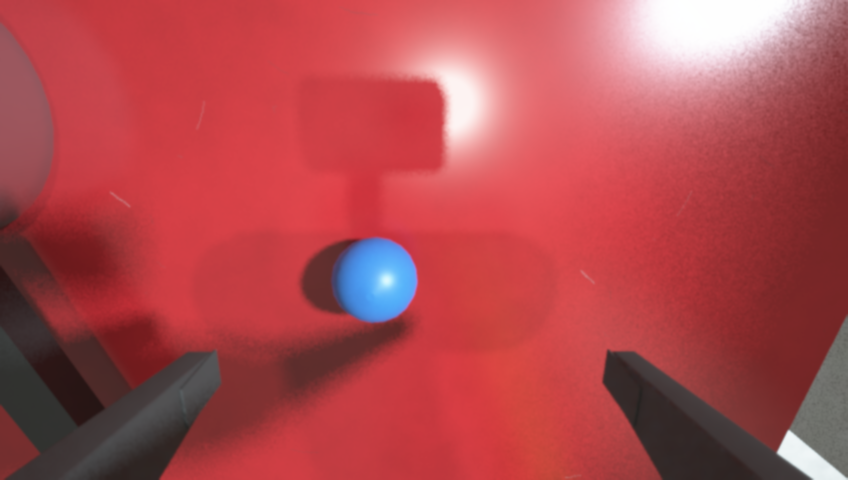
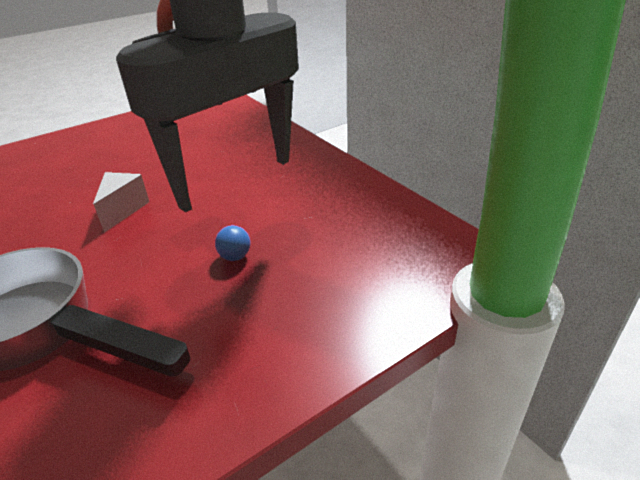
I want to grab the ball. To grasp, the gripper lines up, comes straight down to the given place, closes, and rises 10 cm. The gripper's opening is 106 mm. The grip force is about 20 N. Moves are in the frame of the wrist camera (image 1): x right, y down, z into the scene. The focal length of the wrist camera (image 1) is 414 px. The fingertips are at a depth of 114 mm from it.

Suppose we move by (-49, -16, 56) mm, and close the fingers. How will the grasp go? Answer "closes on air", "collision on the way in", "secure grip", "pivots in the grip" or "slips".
secure grip

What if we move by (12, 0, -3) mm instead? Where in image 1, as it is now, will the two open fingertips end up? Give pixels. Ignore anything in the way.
(258, 370) and (653, 369)

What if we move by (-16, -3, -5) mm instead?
(150, 358) and (552, 358)
